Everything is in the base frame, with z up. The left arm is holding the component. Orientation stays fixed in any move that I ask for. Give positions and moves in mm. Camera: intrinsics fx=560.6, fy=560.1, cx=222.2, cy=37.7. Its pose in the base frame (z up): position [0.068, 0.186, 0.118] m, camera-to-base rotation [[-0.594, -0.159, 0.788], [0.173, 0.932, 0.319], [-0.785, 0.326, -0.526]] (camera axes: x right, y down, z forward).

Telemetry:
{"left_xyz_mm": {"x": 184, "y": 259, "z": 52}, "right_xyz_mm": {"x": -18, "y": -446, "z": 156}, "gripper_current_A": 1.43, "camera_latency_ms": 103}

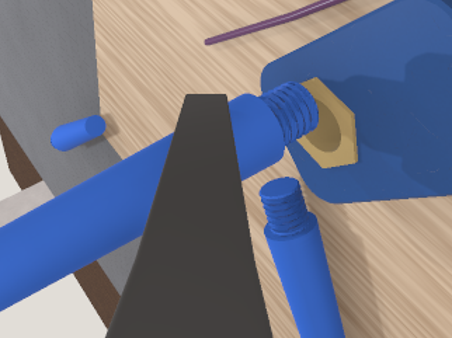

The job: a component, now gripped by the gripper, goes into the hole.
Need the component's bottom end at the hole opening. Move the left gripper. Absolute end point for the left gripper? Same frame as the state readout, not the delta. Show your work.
Now at {"x": 184, "y": 259, "z": 52}
Move by {"x": -4, "y": 6, "z": -2}
x: 184 - 4 = 180
y: 259 + 6 = 265
z: 52 - 2 = 50
=> {"x": 180, "y": 265, "z": 50}
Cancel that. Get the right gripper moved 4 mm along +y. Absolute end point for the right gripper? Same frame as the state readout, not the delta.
{"x": -18, "y": -442, "z": 156}
